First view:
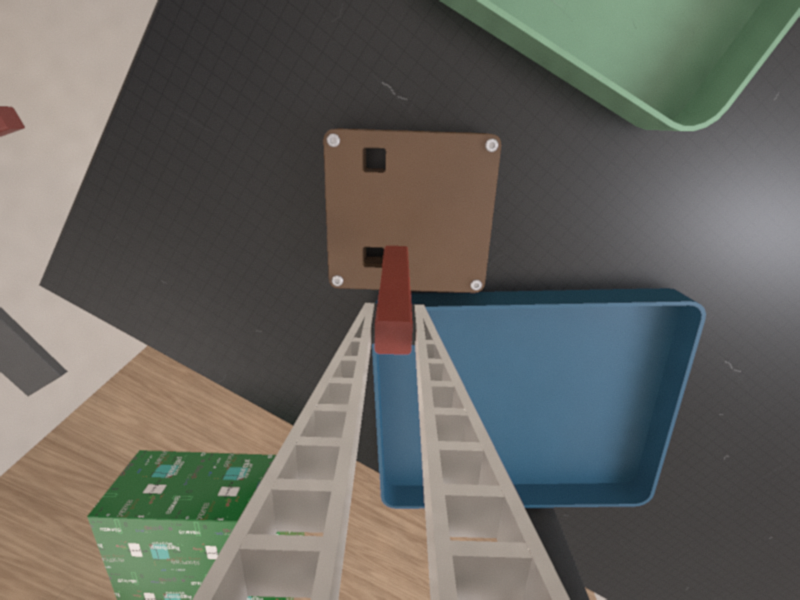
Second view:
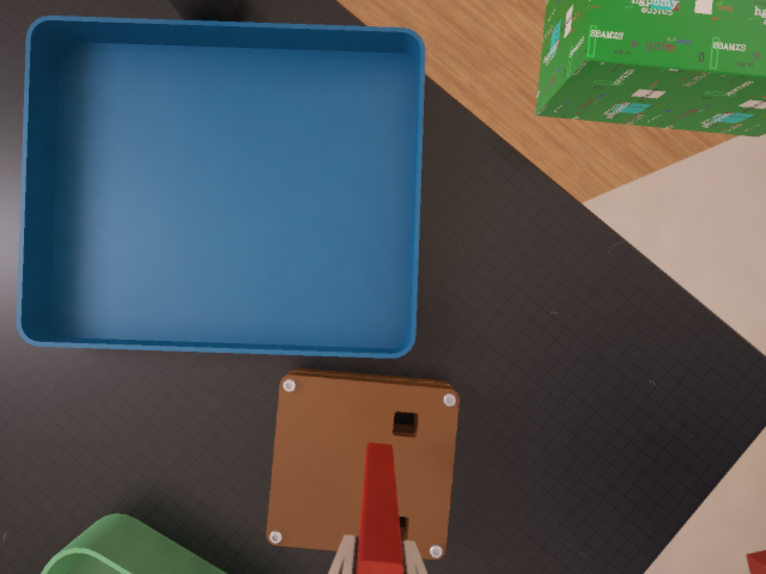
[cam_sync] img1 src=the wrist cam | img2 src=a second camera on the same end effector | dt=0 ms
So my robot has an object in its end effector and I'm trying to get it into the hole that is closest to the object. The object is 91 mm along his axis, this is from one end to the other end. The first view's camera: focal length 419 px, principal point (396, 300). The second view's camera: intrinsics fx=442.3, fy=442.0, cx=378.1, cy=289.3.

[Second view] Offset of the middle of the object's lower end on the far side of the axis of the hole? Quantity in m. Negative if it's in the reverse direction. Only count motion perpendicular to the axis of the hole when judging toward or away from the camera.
+0.0060
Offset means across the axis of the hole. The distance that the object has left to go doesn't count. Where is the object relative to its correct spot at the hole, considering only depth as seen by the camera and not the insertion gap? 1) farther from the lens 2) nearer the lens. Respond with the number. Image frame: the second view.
1
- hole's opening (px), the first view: (373, 257)
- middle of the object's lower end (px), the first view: (396, 256)
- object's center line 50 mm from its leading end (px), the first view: (394, 291)
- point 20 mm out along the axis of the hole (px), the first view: (371, 268)
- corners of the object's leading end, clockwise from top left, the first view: (384, 245), (408, 246), (407, 268), (384, 267)
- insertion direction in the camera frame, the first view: [0.01, -0.39, 0.92]
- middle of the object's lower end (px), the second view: (378, 456)
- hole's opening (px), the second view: (405, 424)
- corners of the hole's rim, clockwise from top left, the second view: (394, 411), (419, 413), (416, 437), (392, 435)
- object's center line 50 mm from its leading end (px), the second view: (378, 508)
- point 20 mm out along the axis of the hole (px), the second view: (408, 437)
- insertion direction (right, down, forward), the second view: [0.00, 0.00, 1.00]
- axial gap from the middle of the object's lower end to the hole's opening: 0.0255 m
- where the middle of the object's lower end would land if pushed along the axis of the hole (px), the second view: (378, 438)
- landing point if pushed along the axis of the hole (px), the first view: (396, 244)
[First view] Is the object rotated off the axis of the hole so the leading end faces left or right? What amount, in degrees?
0°
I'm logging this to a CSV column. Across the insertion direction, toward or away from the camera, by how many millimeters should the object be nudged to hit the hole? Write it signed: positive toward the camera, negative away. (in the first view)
-9.9
